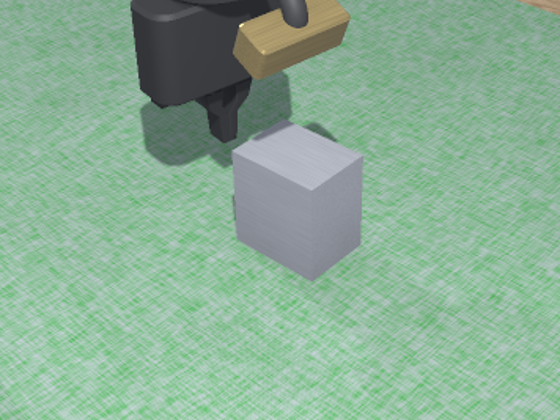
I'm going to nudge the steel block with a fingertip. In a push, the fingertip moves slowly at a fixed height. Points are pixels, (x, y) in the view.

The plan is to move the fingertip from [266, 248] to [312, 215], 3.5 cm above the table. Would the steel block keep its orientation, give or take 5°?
No
